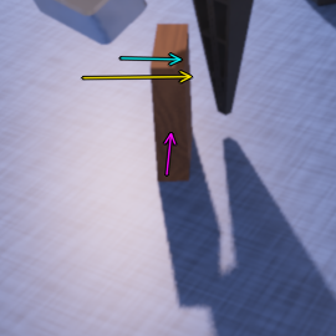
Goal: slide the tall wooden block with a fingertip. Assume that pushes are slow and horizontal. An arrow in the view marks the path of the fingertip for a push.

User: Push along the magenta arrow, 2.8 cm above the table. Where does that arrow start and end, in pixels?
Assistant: From (166, 174) to (171, 133)

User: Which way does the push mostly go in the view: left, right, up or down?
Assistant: up

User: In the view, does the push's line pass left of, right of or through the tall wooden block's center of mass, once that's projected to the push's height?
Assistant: Through it

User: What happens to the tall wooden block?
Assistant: It slides along with almost no turn.
